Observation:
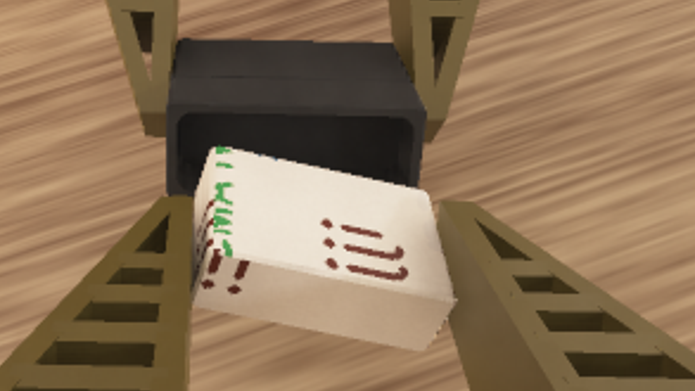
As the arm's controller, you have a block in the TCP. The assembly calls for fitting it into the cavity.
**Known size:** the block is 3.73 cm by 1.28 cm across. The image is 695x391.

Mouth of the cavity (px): (293, 155)
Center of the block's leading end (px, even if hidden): (310, 193)
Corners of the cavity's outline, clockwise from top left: (176, 111), (416, 117), (407, 197), (176, 191)
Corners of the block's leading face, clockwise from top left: (215, 145), (426, 191), (399, 239), (197, 196)
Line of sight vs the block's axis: 44 degrees
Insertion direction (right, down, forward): [0.05, -0.37, 0.93]
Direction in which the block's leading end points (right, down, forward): [0.05, -0.56, 0.83]
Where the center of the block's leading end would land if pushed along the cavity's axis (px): (308, 178)
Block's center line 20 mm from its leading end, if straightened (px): (322, 265)
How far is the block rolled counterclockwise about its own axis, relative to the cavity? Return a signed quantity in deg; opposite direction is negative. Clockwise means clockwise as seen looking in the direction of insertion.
-14
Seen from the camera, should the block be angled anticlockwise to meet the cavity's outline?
Yes
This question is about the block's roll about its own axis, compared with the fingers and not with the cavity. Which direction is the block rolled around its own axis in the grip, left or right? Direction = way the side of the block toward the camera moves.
Right
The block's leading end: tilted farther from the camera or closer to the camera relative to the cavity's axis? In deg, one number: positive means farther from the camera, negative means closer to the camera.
-12
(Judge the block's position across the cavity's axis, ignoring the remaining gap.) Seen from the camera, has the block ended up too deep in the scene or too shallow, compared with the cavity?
Too deep
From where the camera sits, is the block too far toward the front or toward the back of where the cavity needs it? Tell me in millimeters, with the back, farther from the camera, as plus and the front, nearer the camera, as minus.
+5 mm
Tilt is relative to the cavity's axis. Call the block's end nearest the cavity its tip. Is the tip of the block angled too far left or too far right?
Too far right
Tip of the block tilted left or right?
Right
